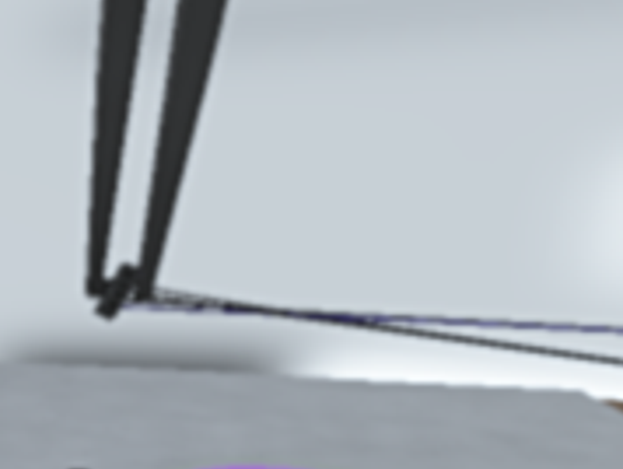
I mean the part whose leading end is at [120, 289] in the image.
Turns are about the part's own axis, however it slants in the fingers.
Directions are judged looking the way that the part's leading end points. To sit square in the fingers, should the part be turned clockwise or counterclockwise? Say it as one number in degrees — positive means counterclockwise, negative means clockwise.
-21
